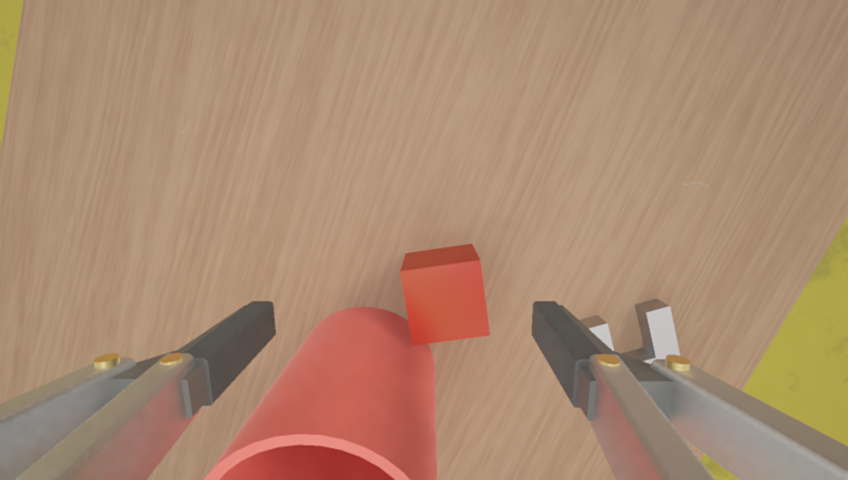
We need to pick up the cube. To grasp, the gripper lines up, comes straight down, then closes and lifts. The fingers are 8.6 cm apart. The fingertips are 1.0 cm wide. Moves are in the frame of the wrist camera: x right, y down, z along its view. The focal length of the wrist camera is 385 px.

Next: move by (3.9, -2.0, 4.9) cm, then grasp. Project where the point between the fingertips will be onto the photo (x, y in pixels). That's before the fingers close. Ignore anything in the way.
(491, 254)

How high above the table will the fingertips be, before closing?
3.0 cm

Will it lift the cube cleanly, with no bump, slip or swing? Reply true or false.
false
